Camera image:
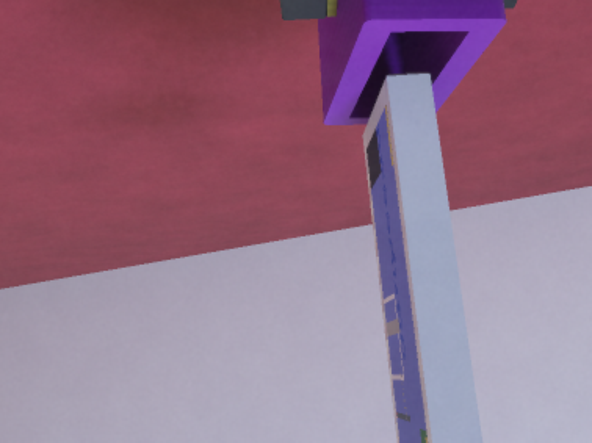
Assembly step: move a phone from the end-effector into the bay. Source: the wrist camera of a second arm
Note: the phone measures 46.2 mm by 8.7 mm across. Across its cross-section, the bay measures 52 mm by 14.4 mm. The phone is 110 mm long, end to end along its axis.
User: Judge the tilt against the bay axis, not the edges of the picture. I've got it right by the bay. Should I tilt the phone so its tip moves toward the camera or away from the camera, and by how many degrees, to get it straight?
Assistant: Tip away from the camera, 1.7°
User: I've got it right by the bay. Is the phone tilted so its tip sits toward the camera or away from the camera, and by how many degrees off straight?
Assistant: Tip toward the camera, 1.7°
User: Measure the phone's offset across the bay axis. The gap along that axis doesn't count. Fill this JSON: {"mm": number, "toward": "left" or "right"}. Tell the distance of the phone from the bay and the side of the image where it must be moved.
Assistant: {"mm": 2, "toward": "right"}
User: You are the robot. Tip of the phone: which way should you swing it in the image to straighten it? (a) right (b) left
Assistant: a
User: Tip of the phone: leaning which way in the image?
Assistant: Left
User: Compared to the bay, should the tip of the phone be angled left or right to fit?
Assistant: Right.
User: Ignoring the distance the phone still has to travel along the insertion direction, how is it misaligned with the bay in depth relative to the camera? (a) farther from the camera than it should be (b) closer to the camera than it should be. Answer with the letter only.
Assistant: a
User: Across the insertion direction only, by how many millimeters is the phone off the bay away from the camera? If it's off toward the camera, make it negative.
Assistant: +14 mm
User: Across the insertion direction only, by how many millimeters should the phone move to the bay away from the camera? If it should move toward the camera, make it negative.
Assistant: -14 mm
